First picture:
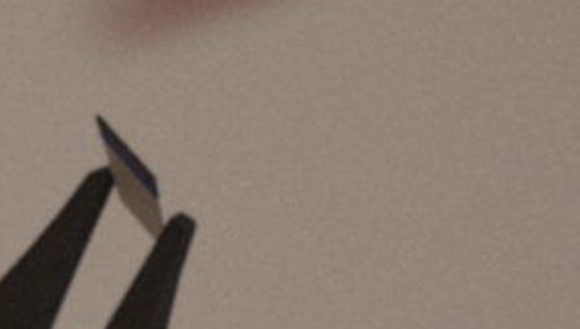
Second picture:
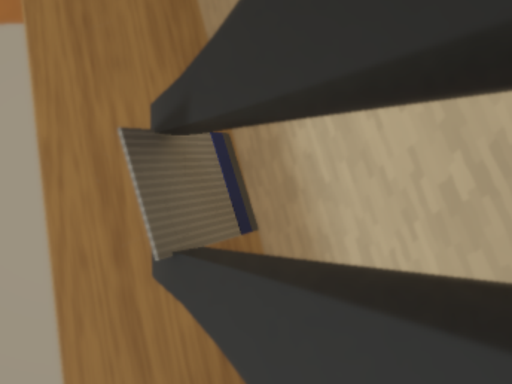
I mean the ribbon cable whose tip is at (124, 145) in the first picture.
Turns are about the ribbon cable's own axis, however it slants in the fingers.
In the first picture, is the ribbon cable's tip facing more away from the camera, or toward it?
toward
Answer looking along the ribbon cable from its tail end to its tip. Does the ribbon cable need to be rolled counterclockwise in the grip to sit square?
no
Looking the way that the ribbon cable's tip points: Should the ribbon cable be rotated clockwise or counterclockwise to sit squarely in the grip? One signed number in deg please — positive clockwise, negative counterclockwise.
16
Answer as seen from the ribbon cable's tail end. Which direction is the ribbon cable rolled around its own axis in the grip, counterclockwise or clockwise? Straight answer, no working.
counterclockwise
